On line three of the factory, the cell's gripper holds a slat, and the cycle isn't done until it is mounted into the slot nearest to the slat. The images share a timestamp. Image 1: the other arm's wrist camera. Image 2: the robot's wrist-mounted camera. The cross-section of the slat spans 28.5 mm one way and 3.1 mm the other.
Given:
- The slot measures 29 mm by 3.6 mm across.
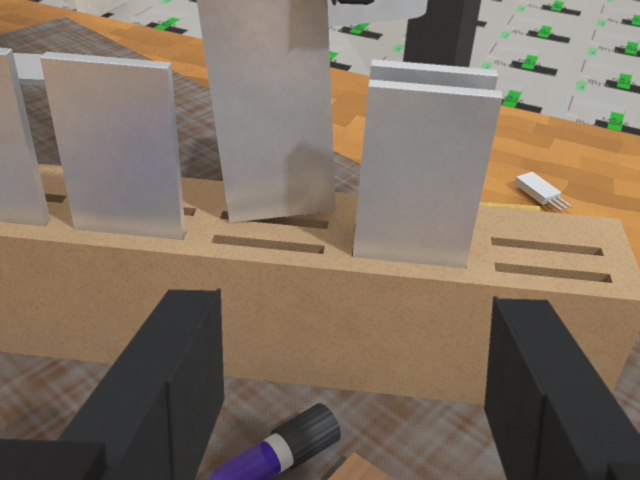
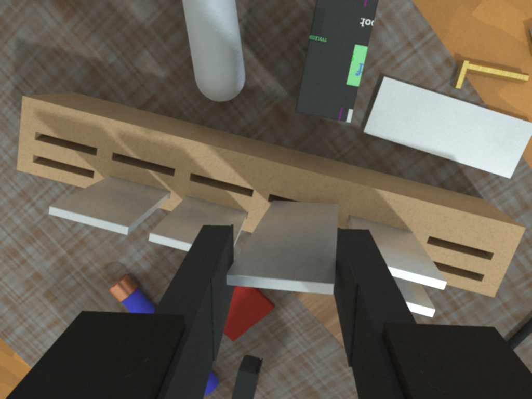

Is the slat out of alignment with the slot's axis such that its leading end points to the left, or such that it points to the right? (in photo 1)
right
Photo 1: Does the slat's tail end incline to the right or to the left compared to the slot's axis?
left
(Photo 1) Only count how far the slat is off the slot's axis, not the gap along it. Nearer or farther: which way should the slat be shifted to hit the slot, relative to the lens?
Nearer
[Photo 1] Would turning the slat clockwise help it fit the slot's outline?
Yes.
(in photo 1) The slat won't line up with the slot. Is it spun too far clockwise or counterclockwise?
It's spun 13° too far counterclockwise.
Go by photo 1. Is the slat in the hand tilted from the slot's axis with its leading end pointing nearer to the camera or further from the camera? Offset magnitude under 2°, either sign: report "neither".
neither
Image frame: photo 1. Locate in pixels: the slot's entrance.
x=274, y=219
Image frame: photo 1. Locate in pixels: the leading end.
x=282, y=213
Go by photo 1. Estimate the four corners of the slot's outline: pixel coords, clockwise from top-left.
x=222, y=210, x=328, y=221, x=327, y=229, x=219, y=218
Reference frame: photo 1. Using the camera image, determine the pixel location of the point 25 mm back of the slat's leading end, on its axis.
x=274, y=131
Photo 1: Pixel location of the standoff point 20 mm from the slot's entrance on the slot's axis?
x=274, y=155
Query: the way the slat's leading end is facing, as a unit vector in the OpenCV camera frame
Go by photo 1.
[0.05, 0.80, 0.60]
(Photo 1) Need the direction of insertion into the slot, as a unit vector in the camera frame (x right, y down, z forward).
[-0.04, 0.79, 0.61]
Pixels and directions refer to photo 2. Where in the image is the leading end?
x=305, y=205
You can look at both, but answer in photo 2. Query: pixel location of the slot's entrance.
x=300, y=205
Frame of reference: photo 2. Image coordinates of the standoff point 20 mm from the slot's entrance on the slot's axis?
x=299, y=220
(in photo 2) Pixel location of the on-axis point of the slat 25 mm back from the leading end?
x=299, y=222
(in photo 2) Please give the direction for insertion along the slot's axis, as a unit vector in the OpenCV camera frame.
[0.09, -0.27, 0.96]
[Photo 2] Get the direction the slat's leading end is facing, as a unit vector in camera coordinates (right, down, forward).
[0.18, -0.24, 0.95]
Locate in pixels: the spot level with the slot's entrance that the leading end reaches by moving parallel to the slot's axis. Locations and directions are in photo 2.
x=305, y=204
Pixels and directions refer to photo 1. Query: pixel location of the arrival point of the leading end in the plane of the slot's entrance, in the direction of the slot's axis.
x=282, y=218
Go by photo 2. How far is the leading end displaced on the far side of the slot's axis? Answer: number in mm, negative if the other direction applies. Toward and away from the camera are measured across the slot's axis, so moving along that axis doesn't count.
-0.6
